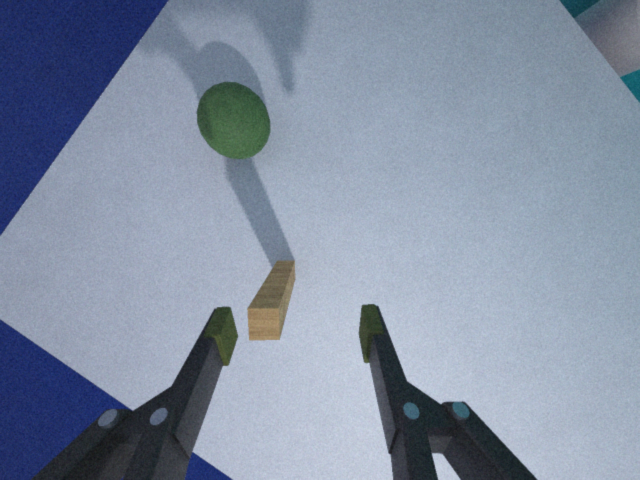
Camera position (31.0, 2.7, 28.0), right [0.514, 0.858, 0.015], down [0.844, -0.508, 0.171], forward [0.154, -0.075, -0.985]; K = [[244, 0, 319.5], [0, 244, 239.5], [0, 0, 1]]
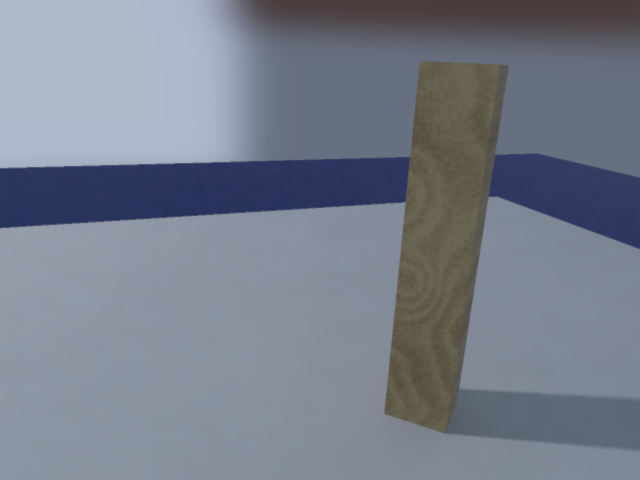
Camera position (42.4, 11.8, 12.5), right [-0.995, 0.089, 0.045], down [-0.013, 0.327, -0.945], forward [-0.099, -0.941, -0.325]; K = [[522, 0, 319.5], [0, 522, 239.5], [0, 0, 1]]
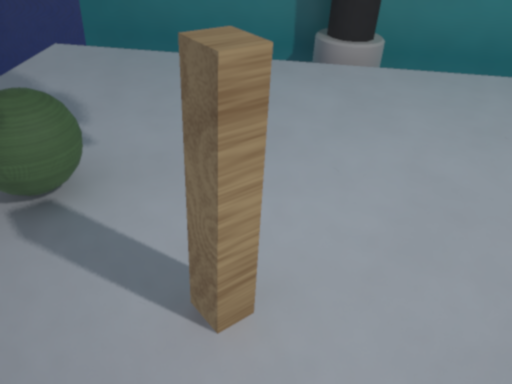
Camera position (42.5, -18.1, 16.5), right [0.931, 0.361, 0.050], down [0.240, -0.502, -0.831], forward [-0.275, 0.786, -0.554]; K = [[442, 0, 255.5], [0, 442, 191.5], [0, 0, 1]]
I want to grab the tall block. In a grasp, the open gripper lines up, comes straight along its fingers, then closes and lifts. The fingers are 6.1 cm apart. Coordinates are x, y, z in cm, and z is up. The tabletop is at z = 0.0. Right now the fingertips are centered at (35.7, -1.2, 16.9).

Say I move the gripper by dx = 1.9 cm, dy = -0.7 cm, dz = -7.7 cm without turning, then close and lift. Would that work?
No.

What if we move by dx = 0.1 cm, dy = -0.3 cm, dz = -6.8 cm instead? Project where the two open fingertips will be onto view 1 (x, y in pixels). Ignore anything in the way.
(261, 279) and (341, 278)

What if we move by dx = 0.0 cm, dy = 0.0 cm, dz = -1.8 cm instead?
(245, 305) and (354, 304)

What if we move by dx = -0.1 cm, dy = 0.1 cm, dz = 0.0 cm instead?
(235, 318) and (360, 316)

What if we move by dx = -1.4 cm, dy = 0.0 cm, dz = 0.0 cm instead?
(219, 299) and (346, 297)
